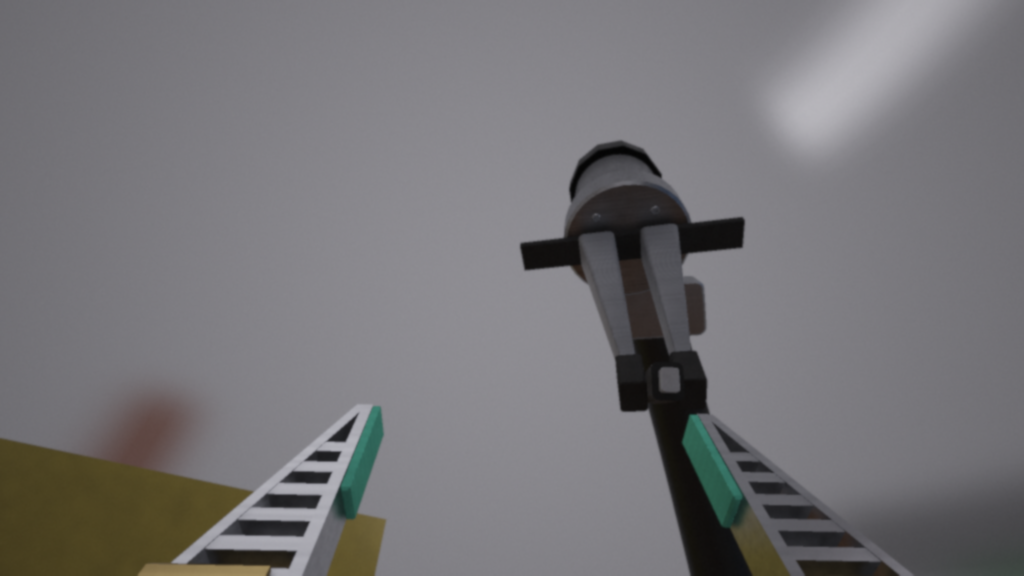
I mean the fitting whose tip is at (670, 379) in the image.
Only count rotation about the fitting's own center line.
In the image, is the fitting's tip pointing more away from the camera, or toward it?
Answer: toward

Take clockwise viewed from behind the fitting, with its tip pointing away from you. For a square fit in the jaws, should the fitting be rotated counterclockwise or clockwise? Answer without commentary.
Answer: clockwise
